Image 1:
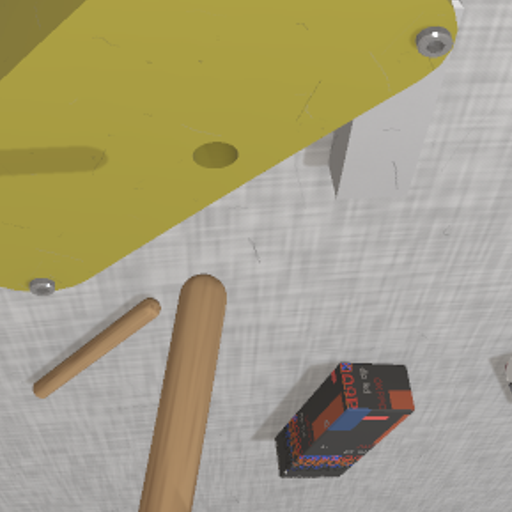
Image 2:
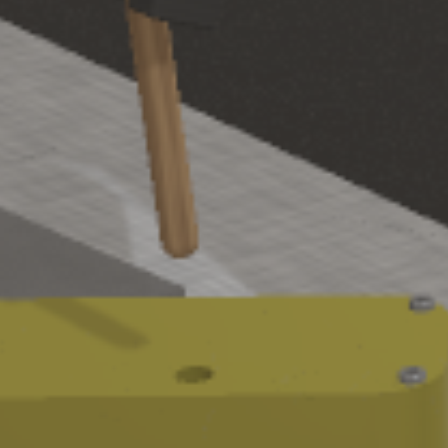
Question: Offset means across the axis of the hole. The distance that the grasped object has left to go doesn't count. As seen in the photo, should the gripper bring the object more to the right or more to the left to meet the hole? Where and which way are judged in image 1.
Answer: It should bring it more to the right.

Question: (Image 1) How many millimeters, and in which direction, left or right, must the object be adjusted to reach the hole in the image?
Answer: 2.3 mm, right

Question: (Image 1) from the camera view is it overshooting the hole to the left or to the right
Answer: to the left

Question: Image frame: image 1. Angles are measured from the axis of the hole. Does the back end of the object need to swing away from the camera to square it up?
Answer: Yes

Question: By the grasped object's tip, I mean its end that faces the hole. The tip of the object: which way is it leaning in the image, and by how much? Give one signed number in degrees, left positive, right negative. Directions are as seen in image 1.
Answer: -11°
